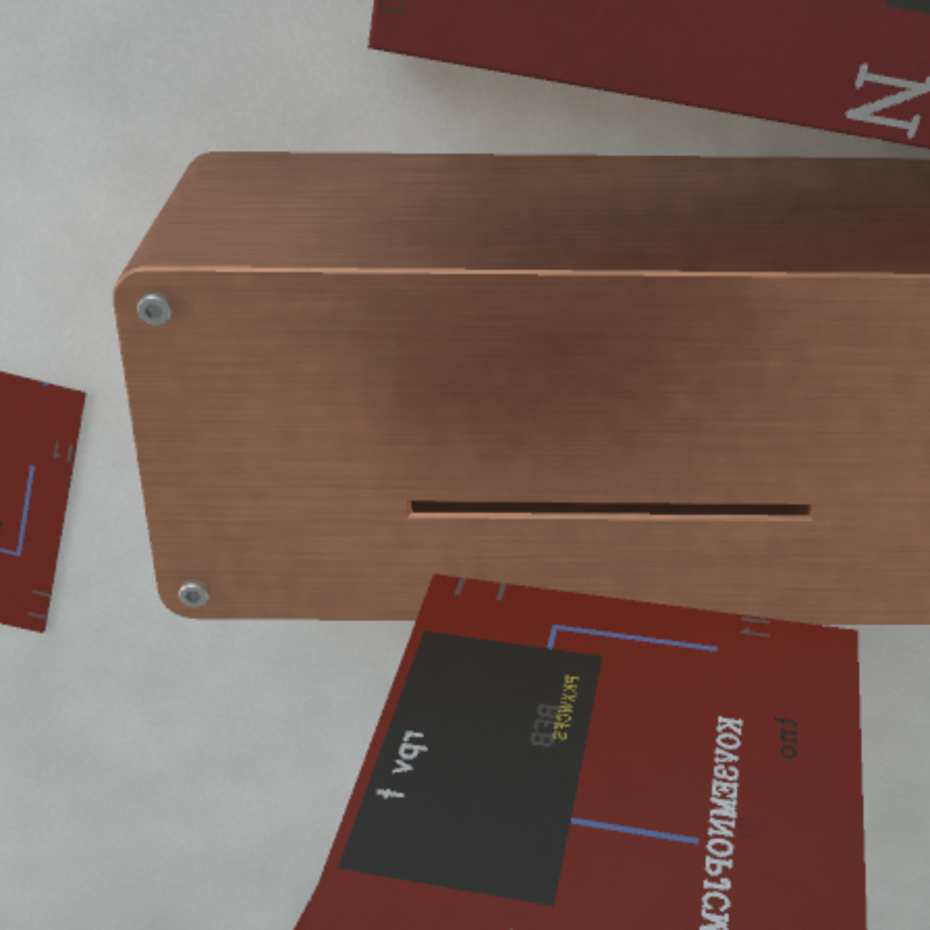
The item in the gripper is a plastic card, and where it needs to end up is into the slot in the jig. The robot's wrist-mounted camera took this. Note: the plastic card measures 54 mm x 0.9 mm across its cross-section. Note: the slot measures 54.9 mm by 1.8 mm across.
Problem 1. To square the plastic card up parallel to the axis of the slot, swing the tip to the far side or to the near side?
far side

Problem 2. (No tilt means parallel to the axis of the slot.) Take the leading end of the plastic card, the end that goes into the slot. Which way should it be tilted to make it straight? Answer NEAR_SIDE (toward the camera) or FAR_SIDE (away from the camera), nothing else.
FAR_SIDE

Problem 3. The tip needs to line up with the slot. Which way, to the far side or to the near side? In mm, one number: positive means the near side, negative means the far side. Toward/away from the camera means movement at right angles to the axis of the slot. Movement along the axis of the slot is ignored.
+3

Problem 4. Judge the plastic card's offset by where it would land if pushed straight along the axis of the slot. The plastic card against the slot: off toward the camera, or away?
away

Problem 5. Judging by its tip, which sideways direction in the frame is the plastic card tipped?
Right

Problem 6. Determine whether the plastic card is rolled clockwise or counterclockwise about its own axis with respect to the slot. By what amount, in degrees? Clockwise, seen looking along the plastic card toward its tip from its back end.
counterclockwise, 1 deg

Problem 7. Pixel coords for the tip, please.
(639, 602)

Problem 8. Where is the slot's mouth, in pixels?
(611, 510)

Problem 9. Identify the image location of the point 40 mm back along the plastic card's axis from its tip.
(592, 878)

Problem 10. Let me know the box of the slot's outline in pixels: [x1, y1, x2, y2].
[414, 503, 807, 518]

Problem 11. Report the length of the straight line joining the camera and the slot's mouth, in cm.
18.0 cm

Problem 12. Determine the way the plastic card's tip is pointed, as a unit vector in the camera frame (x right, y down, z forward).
[0.20, -0.51, 0.84]

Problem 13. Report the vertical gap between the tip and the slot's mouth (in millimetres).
16 mm

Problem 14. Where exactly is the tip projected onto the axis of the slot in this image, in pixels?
(618, 587)

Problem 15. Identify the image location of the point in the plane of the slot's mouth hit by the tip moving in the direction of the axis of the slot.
(630, 524)
